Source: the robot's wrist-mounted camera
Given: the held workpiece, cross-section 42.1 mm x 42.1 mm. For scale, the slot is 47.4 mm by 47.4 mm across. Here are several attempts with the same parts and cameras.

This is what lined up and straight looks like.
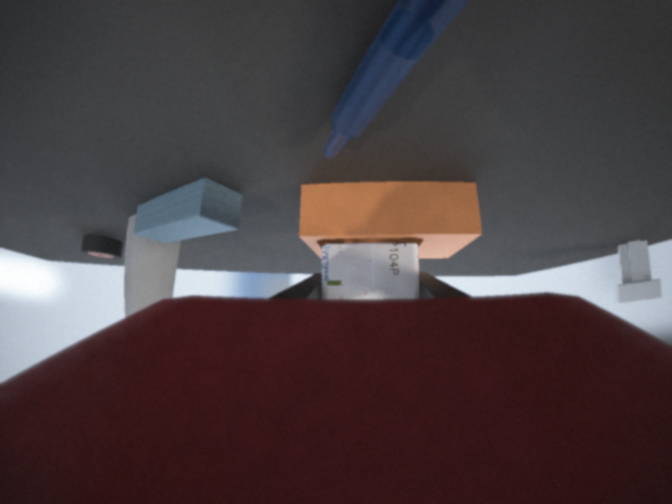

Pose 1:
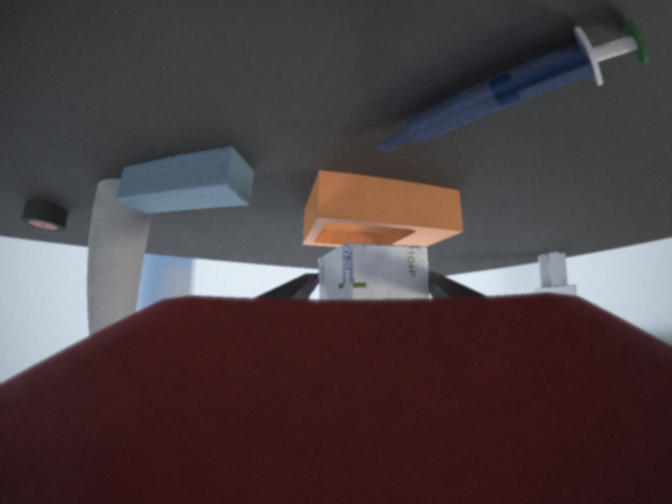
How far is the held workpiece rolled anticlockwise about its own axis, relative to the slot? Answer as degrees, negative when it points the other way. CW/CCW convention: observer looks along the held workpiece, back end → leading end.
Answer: -7

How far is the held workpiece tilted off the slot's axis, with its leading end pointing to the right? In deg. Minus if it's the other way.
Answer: -3

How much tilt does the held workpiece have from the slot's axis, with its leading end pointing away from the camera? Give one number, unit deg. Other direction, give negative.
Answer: -1

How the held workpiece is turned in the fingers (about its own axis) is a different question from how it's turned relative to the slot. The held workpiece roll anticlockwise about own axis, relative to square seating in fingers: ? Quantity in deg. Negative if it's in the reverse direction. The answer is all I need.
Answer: -26

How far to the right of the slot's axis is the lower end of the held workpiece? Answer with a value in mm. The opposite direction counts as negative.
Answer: 4

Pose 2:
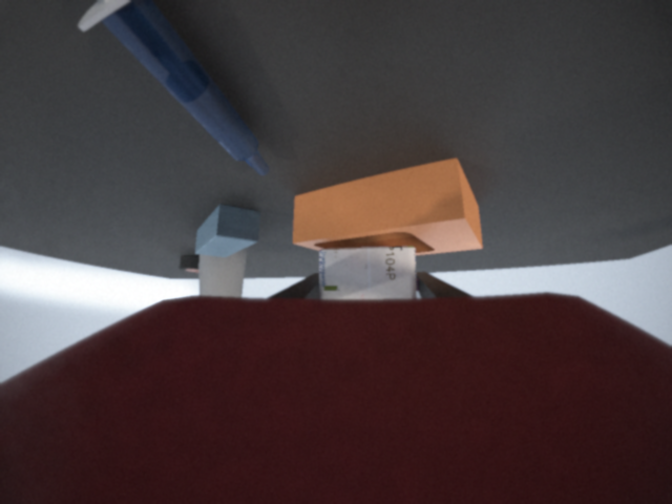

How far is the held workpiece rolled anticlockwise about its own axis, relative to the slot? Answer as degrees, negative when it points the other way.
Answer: -23

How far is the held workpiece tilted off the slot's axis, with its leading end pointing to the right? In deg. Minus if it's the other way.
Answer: 0

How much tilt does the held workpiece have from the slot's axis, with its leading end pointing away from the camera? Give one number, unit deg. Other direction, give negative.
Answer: -4

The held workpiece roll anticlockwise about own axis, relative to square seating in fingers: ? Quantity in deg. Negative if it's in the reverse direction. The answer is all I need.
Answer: 4

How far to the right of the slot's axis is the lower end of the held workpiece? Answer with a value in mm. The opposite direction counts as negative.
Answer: -4

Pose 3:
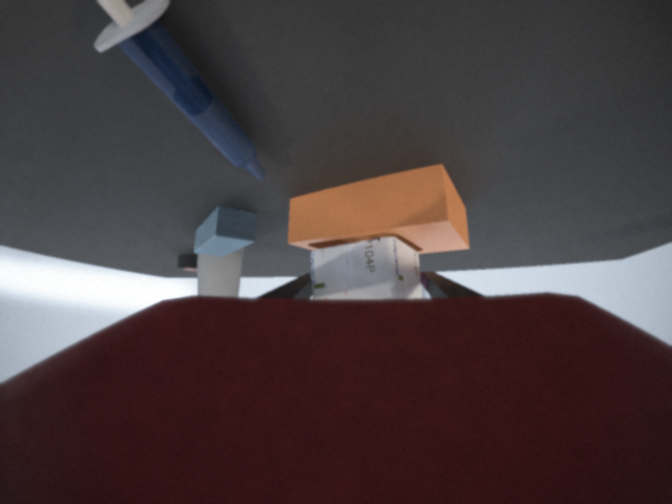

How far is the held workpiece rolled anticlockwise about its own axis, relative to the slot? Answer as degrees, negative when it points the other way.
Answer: -2

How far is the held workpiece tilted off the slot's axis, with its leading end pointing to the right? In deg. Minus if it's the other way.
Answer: -3

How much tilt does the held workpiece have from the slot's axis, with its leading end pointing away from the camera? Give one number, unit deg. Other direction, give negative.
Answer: 2

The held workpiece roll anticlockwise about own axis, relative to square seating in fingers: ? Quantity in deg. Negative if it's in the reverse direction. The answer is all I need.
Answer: 24

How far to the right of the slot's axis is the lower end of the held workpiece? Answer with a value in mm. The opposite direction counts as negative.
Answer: -1

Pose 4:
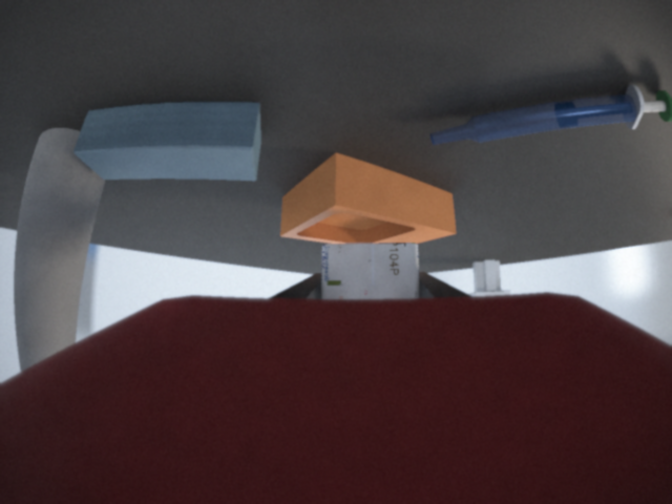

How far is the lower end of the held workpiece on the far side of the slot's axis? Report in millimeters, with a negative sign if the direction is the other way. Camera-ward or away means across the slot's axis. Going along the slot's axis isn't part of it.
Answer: -2

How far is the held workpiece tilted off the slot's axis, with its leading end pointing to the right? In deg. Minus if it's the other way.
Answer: 0

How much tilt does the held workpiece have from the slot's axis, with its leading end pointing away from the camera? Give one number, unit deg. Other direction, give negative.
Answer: 0

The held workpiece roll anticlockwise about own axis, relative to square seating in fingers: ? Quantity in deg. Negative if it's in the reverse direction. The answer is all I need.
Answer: 0

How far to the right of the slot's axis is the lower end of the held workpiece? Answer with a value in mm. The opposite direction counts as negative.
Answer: 8

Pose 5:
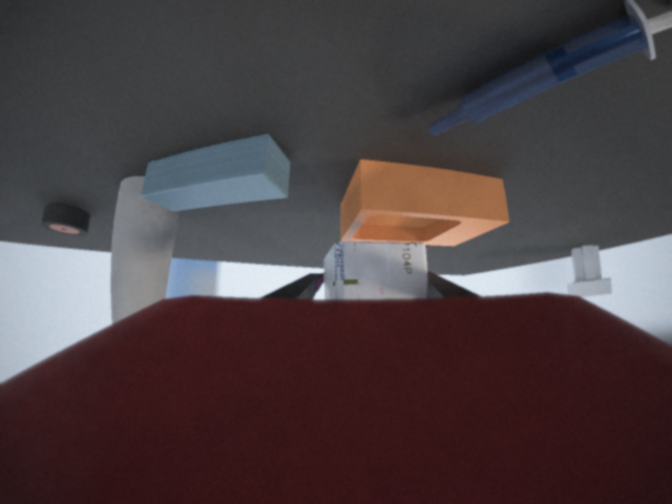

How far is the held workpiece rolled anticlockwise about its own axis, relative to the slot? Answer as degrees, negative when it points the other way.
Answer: -2

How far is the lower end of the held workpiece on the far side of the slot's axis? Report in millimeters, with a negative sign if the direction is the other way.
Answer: -6

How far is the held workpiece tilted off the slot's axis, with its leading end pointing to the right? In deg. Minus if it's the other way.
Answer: -2

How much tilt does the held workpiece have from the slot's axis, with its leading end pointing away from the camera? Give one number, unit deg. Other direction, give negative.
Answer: 0

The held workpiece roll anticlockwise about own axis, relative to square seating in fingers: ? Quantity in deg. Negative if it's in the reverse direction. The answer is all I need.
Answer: -16

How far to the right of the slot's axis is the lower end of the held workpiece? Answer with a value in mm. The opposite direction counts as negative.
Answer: -17

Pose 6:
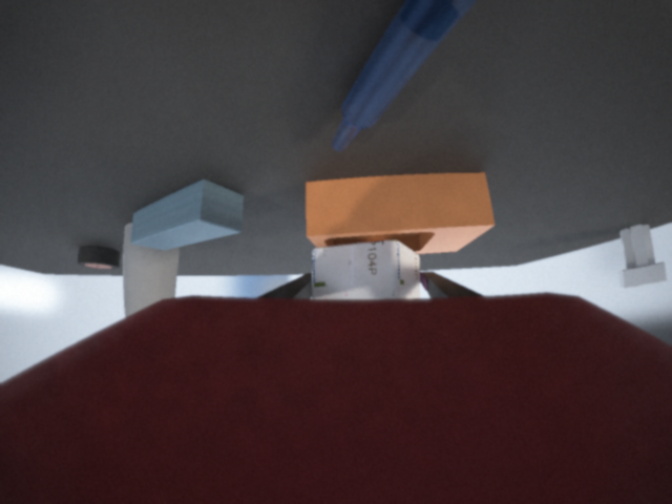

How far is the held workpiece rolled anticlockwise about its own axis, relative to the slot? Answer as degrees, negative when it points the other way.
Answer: 22

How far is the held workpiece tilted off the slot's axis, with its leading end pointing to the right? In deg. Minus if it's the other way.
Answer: 3

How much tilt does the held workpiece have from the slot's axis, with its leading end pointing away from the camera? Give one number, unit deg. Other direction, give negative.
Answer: 1

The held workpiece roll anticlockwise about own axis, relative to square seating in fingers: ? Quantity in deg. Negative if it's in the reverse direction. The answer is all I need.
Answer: 22

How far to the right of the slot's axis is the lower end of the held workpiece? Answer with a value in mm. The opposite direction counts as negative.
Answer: -5

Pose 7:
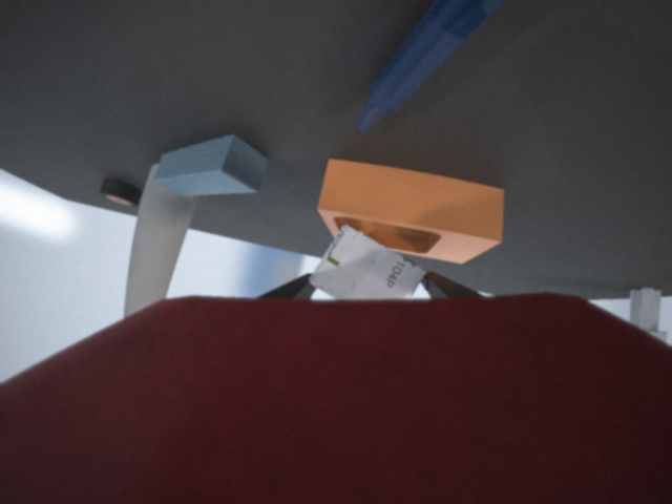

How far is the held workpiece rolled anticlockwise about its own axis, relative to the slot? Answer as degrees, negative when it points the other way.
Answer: 5

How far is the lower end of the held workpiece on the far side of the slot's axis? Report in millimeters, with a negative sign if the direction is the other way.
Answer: 4

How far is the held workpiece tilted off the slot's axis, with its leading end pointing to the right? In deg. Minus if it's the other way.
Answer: 21

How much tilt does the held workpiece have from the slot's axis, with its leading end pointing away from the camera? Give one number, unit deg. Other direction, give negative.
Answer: -1

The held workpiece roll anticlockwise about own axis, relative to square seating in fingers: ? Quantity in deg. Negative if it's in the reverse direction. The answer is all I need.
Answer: 6

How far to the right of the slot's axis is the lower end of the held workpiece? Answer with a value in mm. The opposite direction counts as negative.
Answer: 2
